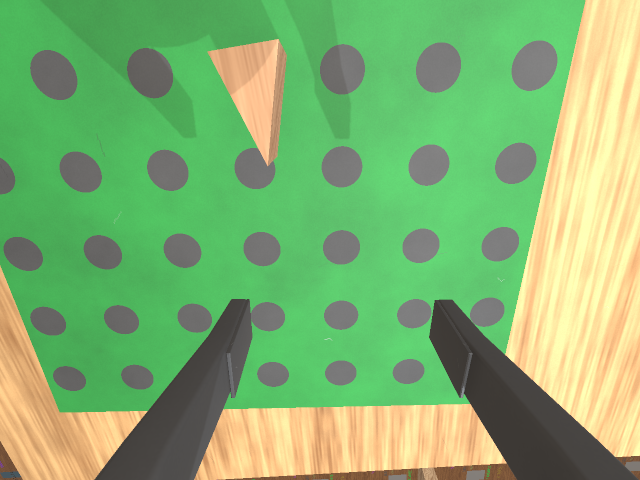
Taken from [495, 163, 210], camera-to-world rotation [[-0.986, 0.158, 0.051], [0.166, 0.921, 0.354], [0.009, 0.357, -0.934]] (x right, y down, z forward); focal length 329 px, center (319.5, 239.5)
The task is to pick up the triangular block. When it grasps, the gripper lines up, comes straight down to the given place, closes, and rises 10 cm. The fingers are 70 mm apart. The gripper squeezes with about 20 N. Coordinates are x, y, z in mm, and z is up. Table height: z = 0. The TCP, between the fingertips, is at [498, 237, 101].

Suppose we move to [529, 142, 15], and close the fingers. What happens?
It's held firmly, and lifts cleanly.

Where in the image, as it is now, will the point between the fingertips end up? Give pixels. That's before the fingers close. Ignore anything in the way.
[247, 83]

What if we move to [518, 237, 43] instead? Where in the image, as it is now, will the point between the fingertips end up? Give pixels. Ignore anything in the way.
[298, 262]

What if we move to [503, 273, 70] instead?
[336, 342]

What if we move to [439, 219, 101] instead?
[496, 252]

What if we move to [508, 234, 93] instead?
[314, 303]
